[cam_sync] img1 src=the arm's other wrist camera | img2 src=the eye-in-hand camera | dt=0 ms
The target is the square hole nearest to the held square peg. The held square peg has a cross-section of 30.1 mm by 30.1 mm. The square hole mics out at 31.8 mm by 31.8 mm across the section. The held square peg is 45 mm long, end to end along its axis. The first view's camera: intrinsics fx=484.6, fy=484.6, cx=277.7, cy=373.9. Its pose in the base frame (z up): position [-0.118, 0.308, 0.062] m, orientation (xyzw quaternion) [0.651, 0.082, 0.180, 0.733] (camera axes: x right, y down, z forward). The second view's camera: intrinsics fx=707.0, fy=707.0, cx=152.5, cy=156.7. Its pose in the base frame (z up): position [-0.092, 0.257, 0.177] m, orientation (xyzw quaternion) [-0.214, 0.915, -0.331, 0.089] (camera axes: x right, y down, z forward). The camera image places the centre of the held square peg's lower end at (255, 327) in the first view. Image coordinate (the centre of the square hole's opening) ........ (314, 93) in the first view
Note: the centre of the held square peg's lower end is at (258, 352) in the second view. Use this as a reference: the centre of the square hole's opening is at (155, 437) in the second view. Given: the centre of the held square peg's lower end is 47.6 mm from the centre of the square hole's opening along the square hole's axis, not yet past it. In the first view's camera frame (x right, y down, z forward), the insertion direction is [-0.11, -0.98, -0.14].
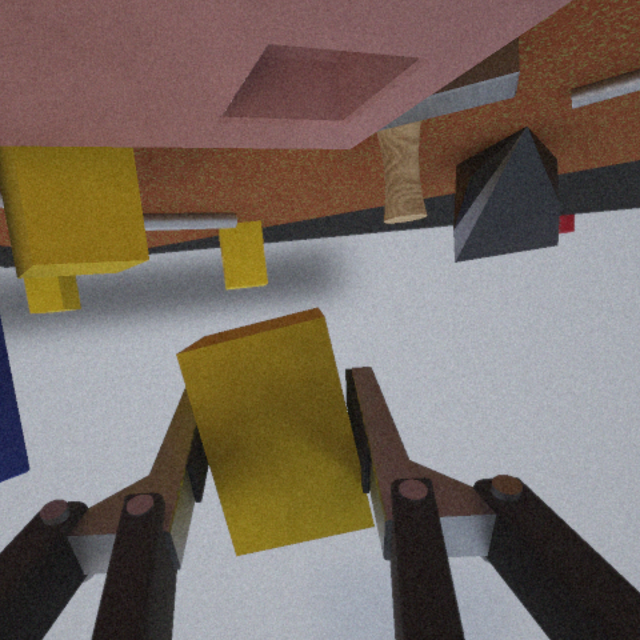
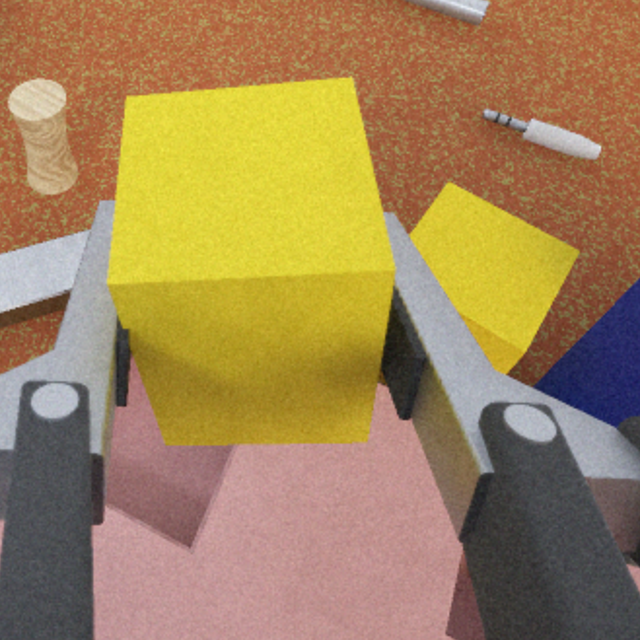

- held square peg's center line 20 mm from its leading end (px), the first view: (277, 411)
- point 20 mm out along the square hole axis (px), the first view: (323, 191)
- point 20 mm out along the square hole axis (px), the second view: (153, 403)
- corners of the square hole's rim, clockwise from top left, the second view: (125, 346), (250, 405), (190, 547), (54, 472)
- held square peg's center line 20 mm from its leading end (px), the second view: (252, 286)
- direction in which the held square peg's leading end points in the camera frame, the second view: [0.15, 0.68, 0.72]
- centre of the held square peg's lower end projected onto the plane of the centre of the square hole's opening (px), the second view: (238, 447)
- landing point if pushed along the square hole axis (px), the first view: (228, 103)
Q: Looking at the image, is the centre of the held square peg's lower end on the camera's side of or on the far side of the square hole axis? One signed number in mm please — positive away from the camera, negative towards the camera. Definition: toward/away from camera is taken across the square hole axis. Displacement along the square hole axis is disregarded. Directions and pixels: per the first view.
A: -1.2
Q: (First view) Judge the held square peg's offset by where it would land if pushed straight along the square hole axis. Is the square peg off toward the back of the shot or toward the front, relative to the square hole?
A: Toward the front
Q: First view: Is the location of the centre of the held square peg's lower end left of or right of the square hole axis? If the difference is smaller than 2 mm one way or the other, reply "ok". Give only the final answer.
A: left
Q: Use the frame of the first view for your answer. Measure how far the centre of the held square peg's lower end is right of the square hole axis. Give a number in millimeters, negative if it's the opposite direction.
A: -18.1
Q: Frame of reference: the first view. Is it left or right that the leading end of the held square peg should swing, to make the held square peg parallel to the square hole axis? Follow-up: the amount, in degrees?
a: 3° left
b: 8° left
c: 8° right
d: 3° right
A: c
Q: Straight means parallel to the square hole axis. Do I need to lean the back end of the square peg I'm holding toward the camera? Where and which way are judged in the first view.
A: Yes.
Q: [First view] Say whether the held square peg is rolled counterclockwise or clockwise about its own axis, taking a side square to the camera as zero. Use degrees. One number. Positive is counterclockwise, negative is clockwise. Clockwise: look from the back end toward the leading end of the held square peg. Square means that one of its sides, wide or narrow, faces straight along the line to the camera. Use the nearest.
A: 6
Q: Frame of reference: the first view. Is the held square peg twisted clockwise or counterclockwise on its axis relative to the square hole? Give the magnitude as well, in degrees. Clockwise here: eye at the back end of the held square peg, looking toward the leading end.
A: 25° counterclockwise
